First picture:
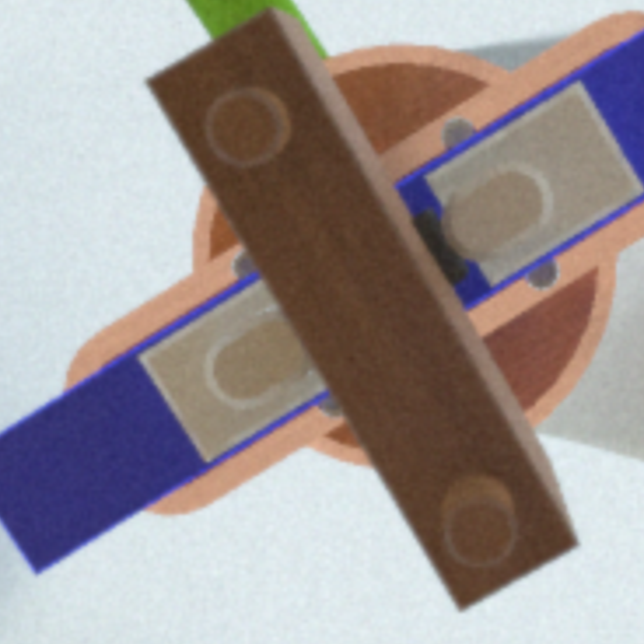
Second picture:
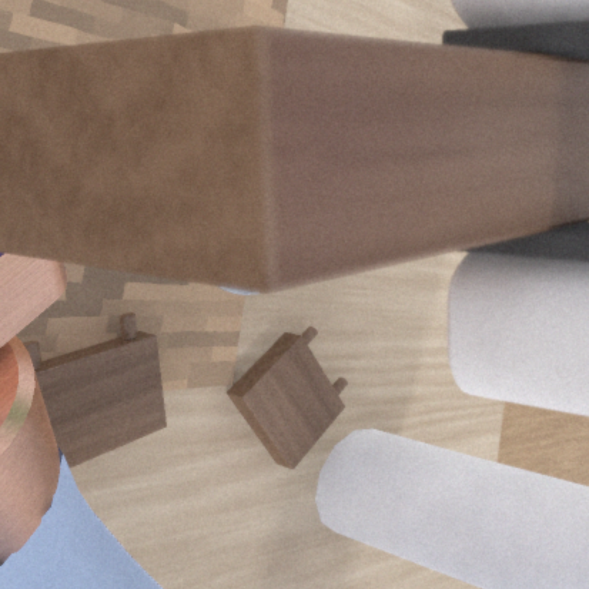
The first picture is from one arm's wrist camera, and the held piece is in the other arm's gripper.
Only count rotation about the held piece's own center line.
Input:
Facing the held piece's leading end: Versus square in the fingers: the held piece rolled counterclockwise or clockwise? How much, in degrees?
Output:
Clockwise, 2°
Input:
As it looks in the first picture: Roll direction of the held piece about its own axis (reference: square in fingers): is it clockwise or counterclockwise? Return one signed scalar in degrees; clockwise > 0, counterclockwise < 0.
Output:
2
